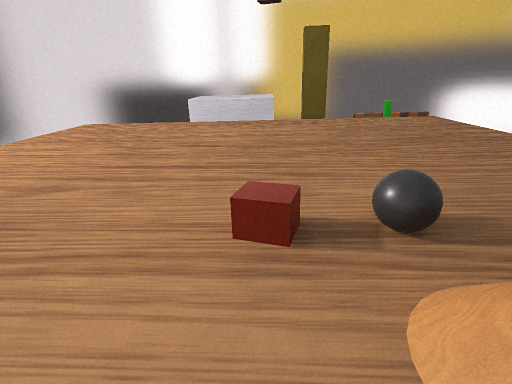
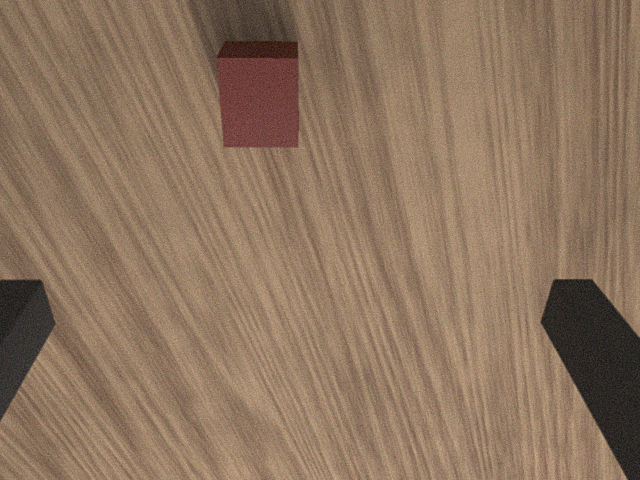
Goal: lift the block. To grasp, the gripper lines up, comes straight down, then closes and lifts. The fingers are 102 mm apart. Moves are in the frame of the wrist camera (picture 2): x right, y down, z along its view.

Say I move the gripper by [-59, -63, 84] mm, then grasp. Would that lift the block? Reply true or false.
false
